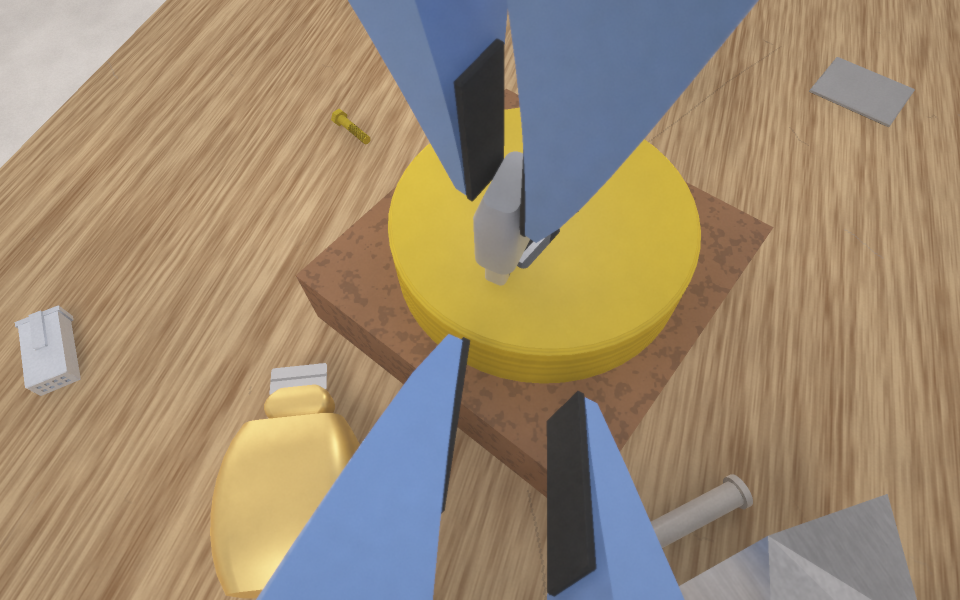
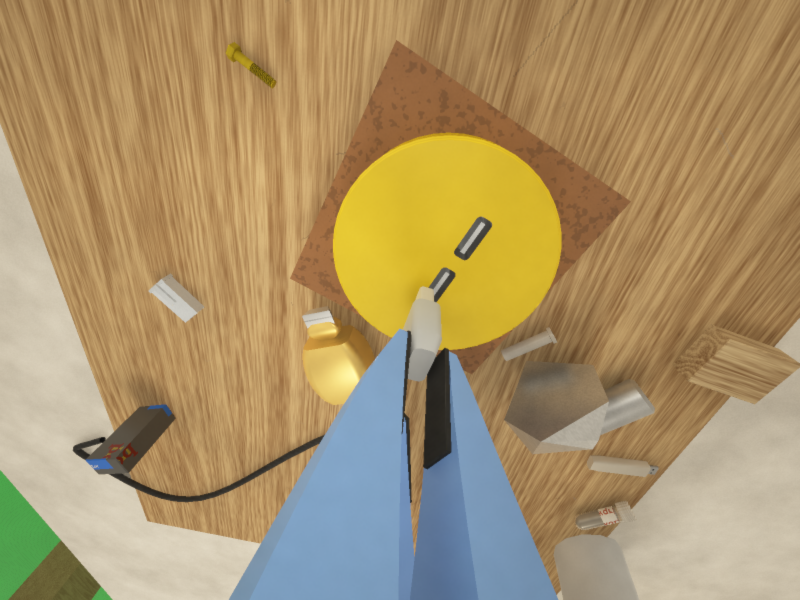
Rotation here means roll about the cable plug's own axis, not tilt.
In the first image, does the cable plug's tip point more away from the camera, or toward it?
Away
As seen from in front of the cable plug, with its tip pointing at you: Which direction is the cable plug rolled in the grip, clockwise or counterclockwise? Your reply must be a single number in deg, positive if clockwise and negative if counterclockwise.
+13.1
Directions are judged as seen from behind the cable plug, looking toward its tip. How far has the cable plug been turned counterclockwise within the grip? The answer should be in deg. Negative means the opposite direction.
+13.1
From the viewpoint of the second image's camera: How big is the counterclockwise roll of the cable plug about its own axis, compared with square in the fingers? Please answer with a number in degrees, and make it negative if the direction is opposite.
+13.1
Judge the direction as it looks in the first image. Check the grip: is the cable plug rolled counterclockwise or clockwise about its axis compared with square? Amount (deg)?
Counterclockwise, 13.1°
